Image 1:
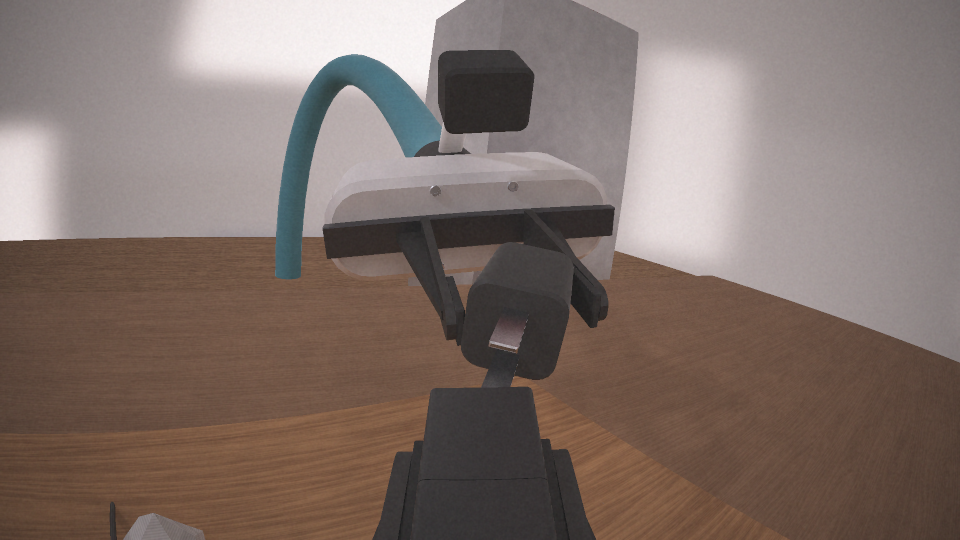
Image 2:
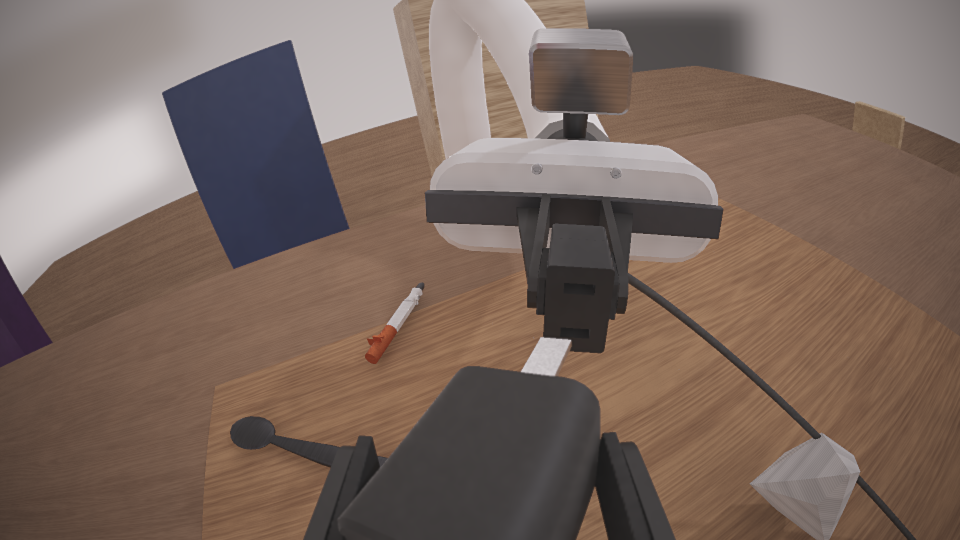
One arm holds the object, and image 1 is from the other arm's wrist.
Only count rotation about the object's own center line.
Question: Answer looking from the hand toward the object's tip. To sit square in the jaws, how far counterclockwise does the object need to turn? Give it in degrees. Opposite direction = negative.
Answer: -9.8
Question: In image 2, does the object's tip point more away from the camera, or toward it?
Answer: away
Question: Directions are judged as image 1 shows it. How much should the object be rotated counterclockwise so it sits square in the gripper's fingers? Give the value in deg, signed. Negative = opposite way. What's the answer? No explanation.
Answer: 9.8
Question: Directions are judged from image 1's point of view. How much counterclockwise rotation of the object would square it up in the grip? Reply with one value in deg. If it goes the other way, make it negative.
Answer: 9.8
